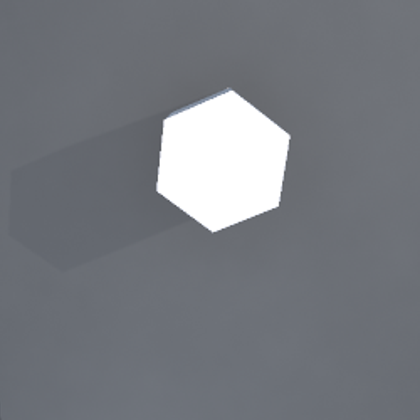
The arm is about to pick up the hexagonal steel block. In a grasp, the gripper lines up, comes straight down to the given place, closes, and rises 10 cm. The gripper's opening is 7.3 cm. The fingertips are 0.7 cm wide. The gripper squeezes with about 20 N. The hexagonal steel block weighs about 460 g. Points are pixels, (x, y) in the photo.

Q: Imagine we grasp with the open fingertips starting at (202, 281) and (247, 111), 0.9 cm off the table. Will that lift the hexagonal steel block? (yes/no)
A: no
